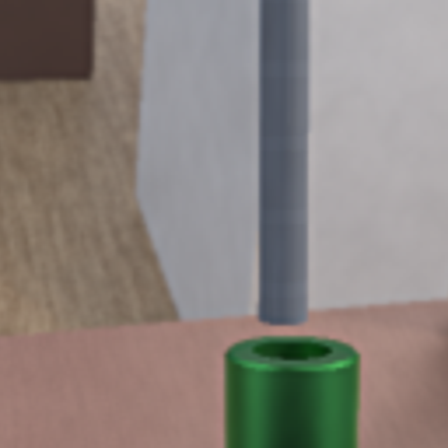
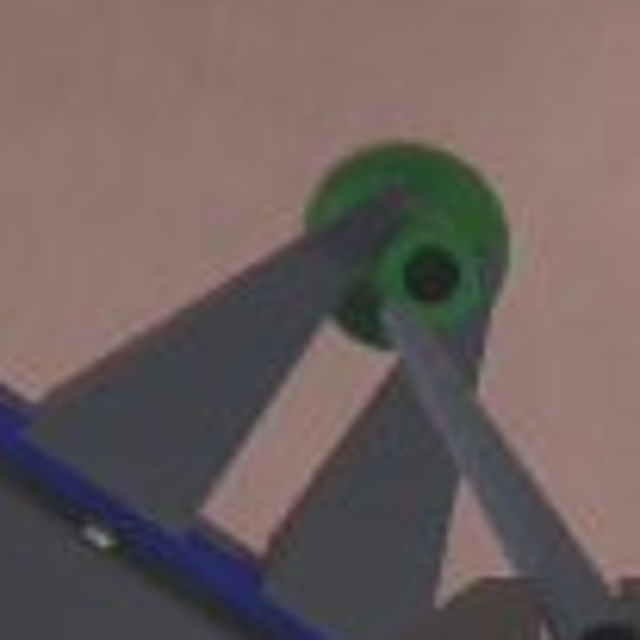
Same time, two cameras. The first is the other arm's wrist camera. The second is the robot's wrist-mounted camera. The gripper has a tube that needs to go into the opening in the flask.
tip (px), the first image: x=282, y=320
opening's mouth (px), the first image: x=292, y=349
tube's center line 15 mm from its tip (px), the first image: x=283, y=163
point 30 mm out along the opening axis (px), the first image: x=294, y=53
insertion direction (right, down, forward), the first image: [0.00, 1.00, 0.10]
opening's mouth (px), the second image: x=431, y=275
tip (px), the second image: x=397, y=315
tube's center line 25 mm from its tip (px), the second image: x=411, y=338
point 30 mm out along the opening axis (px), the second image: x=452, y=298
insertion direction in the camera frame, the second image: [-0.12, 0.03, 0.99]
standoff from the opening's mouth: 5 mm
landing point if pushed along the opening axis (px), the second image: x=395, y=311
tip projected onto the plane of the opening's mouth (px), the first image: x=282, y=367
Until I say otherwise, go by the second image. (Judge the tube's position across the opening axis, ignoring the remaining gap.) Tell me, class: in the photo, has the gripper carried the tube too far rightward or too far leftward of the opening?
It has carried it too far leftward.
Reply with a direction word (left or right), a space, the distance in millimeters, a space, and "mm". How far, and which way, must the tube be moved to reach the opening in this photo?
right 5 mm
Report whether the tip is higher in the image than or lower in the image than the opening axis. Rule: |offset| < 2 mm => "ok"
lower
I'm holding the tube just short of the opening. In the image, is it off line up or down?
down
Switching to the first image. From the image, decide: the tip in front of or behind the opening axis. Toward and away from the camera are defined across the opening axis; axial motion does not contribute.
in front
